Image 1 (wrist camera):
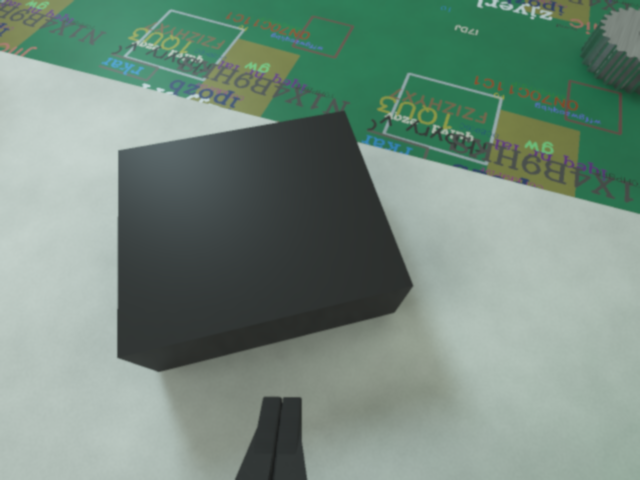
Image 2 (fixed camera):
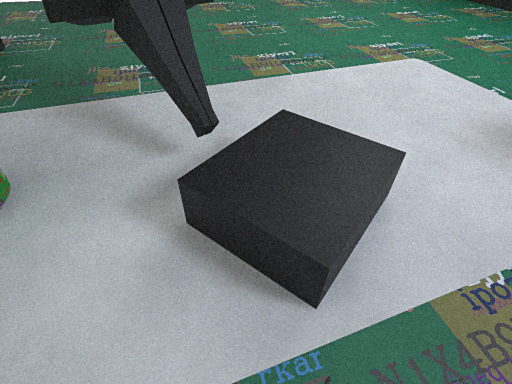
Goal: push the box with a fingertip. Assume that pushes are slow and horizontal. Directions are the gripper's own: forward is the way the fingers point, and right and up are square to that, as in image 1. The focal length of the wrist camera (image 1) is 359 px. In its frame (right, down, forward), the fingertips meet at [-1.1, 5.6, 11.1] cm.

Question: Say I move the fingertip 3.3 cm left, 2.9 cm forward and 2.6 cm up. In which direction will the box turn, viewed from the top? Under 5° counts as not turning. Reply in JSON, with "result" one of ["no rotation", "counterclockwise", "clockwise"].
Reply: {"result": "clockwise"}

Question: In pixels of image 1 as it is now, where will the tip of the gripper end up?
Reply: [198, 297]

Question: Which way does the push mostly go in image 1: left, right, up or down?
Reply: up

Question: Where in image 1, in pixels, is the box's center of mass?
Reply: [258, 232]

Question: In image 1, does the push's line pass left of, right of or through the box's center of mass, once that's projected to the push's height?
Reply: Left of it
